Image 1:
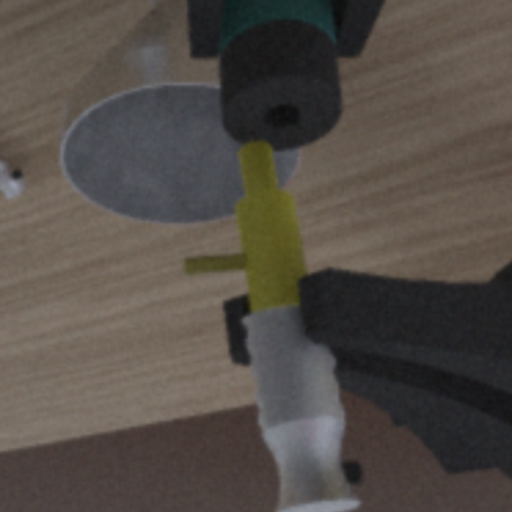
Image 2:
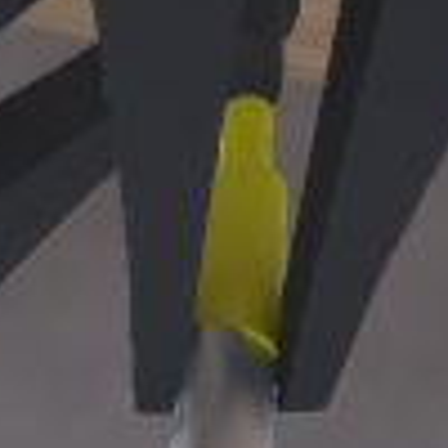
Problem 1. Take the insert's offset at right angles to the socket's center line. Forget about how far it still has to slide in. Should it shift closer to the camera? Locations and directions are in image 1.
Yes

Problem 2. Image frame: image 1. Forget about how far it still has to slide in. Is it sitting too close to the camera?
No

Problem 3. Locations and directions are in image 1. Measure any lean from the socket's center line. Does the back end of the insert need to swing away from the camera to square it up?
No

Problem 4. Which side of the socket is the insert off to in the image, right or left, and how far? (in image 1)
Left, 4 mm

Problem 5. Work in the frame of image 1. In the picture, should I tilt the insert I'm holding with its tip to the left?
No

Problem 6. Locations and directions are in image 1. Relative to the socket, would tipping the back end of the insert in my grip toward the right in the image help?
No
